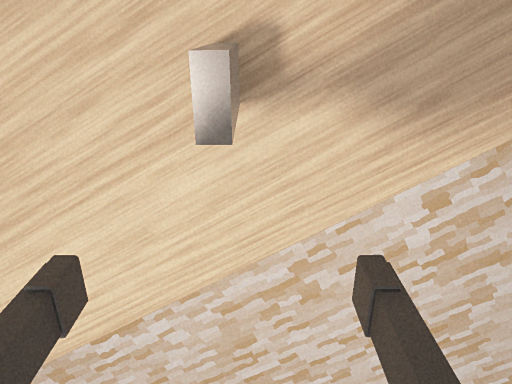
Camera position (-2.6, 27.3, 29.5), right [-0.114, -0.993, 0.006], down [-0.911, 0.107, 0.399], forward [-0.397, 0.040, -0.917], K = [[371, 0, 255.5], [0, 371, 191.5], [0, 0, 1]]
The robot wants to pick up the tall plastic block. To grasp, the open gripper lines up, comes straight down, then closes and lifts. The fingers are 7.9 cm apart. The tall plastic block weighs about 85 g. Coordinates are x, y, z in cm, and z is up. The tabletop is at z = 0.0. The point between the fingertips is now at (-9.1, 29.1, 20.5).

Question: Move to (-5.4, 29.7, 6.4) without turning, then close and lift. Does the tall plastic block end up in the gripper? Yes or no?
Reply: Yes

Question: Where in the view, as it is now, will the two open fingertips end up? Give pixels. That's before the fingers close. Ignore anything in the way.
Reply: (154, 84) and (286, 84)

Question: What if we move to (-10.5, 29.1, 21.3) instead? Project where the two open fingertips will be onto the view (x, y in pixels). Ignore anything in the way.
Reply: (88, 334) and (360, 333)

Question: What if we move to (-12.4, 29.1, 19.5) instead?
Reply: (125, 336) and (348, 335)
